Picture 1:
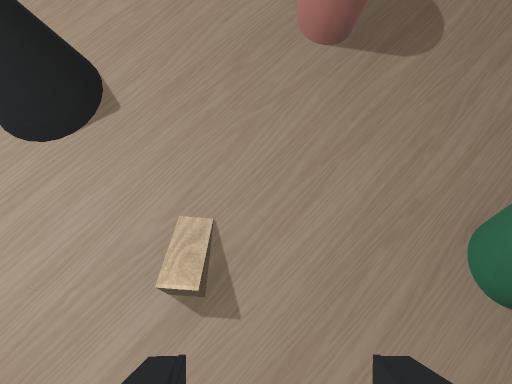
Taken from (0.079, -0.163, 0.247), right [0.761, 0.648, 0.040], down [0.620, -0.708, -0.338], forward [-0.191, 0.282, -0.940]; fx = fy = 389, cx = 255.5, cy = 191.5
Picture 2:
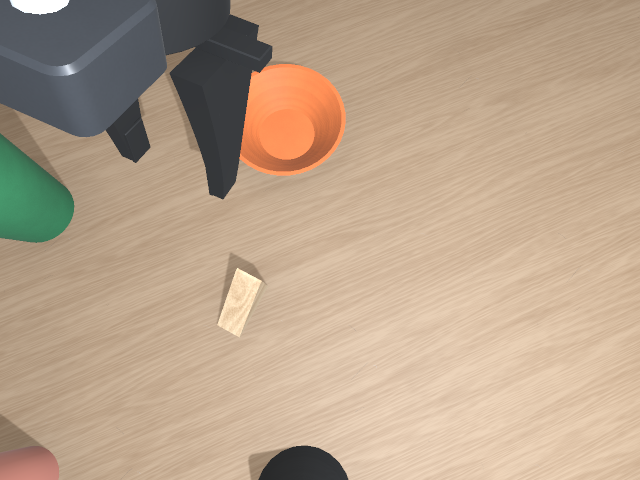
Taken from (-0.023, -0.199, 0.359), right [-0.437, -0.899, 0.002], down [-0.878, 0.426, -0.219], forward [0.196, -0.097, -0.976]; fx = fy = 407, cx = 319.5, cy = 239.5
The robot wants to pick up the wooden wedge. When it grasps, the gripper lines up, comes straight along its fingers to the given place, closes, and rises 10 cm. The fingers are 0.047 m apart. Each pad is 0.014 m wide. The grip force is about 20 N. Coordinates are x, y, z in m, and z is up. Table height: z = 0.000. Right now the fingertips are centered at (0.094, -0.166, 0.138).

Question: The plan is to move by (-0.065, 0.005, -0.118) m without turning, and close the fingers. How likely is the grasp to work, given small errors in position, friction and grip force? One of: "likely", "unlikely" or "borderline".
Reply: likely

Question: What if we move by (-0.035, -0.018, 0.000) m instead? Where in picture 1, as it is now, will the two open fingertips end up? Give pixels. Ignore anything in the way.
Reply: (35, 344) and (221, 344)

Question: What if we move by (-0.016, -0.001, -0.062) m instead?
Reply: (175, 337) and (290, 337)
